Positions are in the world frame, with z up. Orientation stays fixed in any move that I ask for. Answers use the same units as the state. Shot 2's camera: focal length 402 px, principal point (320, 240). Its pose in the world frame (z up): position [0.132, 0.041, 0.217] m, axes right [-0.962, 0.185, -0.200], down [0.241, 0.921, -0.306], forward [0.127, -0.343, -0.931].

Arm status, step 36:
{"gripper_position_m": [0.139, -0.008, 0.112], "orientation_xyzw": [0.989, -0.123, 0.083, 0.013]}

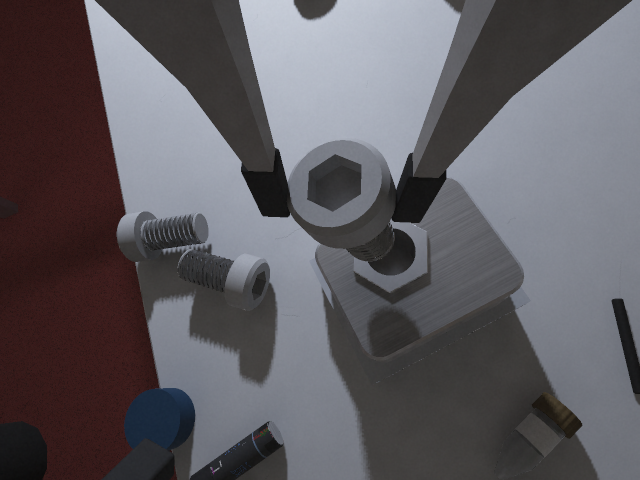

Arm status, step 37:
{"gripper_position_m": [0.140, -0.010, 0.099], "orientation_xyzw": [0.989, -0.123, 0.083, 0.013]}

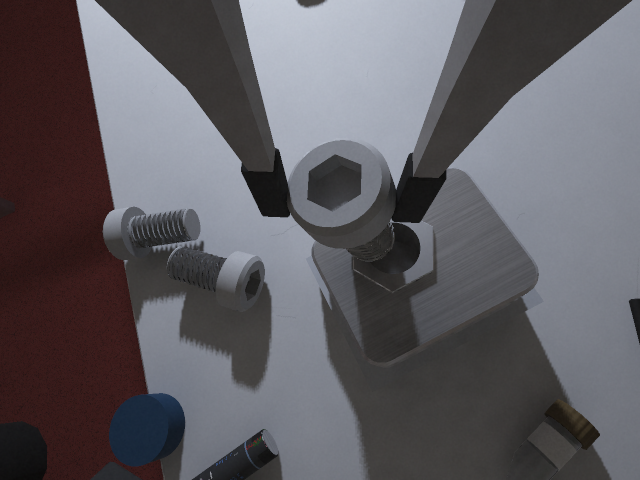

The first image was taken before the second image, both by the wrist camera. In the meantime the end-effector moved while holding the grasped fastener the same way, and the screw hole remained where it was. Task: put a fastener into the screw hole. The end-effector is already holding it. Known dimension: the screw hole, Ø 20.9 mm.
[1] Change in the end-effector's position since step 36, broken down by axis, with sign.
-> [0.001, -0.002, -0.013]
